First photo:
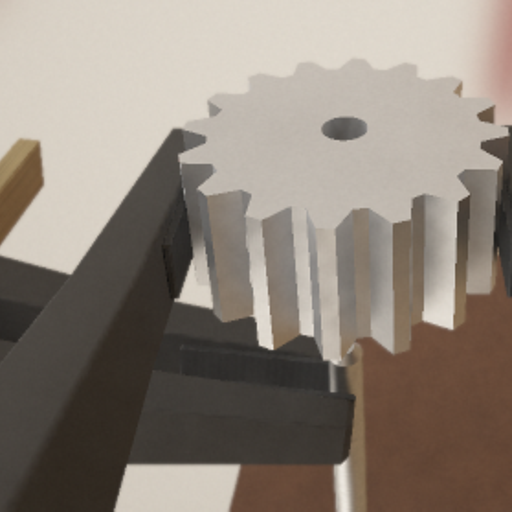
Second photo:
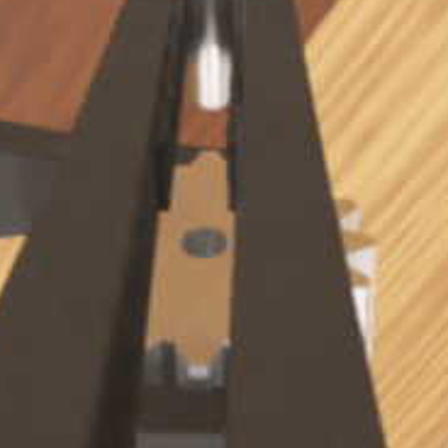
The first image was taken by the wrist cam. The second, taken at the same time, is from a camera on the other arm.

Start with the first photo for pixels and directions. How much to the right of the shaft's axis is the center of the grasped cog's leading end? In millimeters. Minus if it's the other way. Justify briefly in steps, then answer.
Leading end at x=349, y=245, shaft at x=345, y=346
Gap along the axis ≈ 24.2 mm
Pushed straight on, it lands at x=353, y=353
Its miss has a component of 7.8 px right
Scale that way ≈ 5.55 px/mm
Offset = 7.8 / 5.55 = 1.4 mm
Final answer: 1.4

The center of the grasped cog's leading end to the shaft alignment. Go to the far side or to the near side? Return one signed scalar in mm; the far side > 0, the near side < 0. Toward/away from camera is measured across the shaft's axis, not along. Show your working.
The first photo: leading end at x=349, y=245, shaft at x=345, y=346
The second photo: leading end at x=204, y=242, shaft at x=212, y=103
Let g be the gap along the axis, d the offset away from the first photo's camera, and s the offset to the right in the first photo
s ≈ 1.4 mm
In the first photo it looks 15.9 mm out along the axis: 0.71 g + 0.71 d = 15.9
In the second photo it looks -1.6 mm across the axis (right is positive): 0.99 d + 0.16 s = -1.6
Solving: g = 24.2 mm, d = -1.8 mm
Final answer: 1.8
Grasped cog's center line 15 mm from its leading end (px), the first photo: x=346, y=168
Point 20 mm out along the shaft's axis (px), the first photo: x=341, y=258
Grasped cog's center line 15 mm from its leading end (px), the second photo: x=206, y=324
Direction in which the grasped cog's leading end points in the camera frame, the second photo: [0.00, -0.93, -0.36]
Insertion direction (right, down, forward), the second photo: [0.00, -0.93, -0.36]
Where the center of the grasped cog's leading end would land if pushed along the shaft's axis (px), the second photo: x=201, y=98
